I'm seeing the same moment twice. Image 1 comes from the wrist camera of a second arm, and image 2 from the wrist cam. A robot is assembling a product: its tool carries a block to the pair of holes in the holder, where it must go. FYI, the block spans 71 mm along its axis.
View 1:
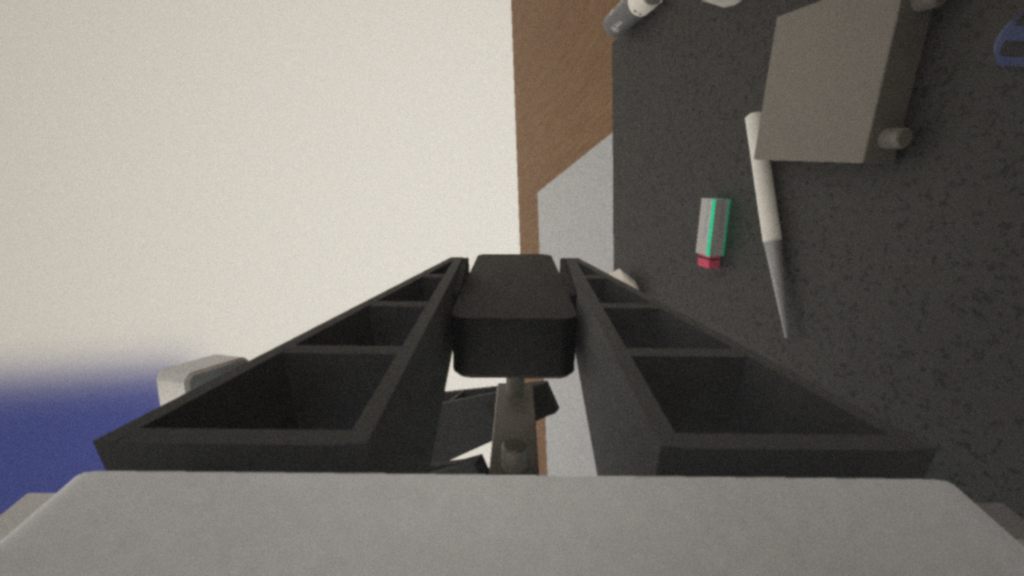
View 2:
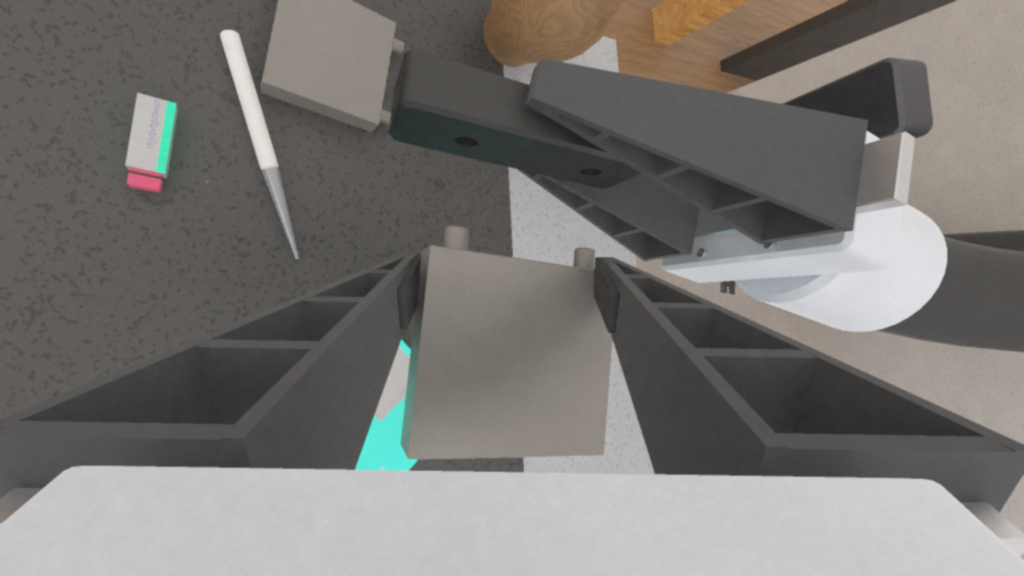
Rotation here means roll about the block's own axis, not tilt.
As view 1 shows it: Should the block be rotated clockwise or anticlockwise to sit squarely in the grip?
Clockwise

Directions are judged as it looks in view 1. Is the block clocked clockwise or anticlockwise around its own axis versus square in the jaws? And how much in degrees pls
21° anticlockwise
